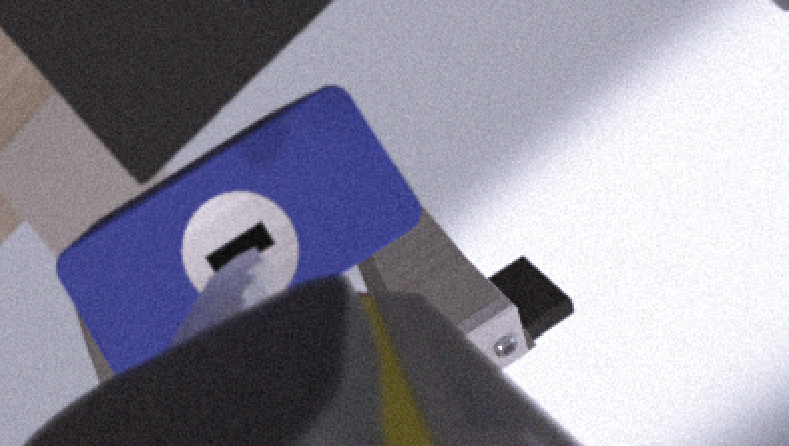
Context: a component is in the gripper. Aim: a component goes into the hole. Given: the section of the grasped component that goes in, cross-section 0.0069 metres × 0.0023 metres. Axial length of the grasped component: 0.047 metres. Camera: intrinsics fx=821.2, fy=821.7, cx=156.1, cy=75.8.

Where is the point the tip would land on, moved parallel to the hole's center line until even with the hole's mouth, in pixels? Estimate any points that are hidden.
[239, 250]

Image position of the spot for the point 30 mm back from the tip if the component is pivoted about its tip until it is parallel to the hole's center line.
[310, 319]

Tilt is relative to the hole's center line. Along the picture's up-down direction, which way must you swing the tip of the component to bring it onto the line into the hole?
Downward

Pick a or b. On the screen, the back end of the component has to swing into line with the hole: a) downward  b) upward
b

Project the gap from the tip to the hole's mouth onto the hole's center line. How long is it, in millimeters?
Hard to tell when looking along the axis: roughly 10 to 21 mm. A look from the side would help.

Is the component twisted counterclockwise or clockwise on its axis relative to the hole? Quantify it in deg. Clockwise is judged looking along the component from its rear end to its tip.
clockwise, 2°

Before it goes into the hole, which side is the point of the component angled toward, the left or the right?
It's angled toward the right.

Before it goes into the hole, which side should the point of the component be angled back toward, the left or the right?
It should be angled back toward the left.

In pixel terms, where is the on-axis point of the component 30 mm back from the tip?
[183, 405]

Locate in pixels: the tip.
[252, 262]

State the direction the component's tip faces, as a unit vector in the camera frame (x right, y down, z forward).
[0.25, -0.07, 0.96]

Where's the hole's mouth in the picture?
[240, 250]
